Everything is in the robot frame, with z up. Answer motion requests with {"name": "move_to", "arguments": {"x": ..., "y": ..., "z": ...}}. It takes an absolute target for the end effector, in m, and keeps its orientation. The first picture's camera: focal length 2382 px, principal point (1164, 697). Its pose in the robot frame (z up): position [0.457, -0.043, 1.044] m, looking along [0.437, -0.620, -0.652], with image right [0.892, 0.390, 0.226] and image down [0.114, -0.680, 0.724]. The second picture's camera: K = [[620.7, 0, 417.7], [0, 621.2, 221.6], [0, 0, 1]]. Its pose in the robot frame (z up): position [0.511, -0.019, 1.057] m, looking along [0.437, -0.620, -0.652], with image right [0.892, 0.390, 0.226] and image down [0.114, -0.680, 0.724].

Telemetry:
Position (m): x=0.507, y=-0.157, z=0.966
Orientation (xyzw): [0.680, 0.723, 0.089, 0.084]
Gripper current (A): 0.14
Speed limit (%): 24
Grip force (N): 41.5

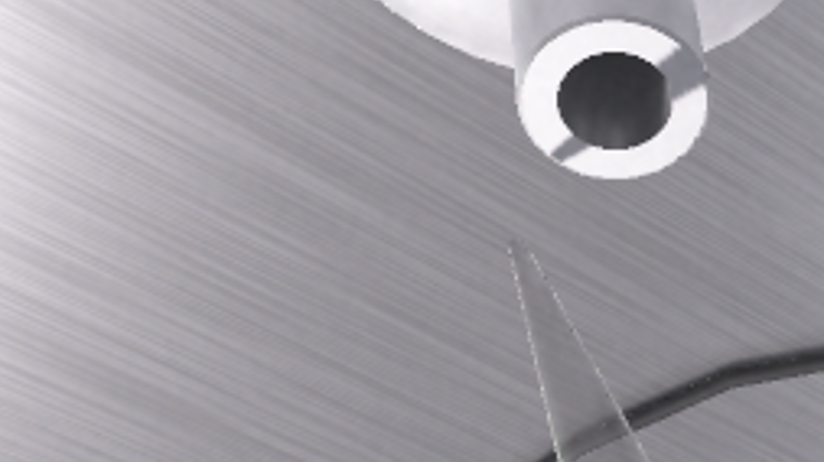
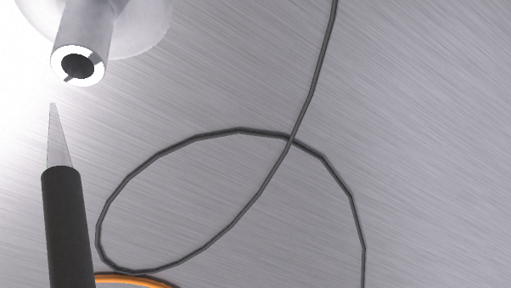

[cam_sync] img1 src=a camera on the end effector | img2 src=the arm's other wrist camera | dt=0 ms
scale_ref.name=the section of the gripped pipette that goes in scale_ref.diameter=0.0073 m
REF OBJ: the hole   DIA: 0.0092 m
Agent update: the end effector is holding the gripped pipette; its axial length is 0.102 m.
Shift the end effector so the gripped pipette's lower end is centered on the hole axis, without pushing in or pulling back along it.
{"name": "move_to", "arguments": {"x": 0.513, "y": -0.146, "z": 0.966}}
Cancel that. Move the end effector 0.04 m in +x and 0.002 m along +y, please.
{"name": "move_to", "arguments": {"x": 0.547, "y": -0.155, "z": 0.966}}
